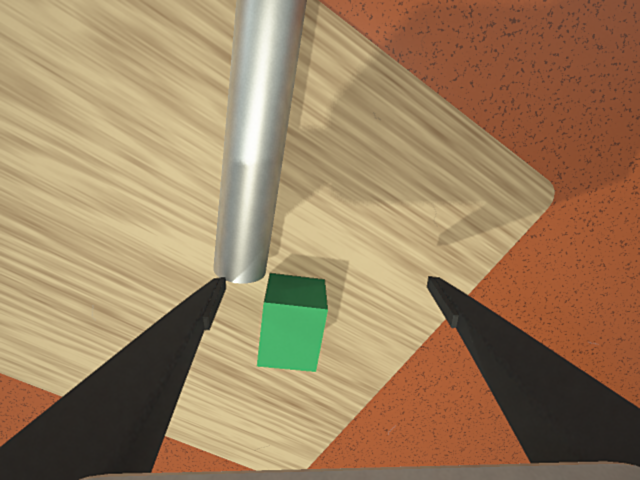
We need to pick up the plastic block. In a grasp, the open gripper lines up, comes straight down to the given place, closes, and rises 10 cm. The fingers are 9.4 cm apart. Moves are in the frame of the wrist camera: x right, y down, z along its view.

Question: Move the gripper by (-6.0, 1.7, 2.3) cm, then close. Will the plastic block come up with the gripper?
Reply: No.

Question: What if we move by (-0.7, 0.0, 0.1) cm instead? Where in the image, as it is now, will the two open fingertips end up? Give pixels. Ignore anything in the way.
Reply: (213, 282) and (412, 281)

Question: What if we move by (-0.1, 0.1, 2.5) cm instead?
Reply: (235, 278) and (410, 277)

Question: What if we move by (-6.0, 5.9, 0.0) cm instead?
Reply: (96, 410) and (300, 406)
